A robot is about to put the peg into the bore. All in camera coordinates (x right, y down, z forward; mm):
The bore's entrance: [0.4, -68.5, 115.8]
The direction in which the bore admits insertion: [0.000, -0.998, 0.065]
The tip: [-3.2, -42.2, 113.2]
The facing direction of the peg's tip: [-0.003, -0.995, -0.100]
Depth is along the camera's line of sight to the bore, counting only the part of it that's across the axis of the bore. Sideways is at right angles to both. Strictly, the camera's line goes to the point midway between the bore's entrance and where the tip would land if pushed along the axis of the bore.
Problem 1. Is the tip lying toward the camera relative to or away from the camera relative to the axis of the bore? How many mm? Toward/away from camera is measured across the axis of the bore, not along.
Toward, 0.9 mm
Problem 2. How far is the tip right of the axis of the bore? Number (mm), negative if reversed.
-3.6
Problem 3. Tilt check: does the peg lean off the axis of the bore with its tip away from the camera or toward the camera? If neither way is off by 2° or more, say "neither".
Toward
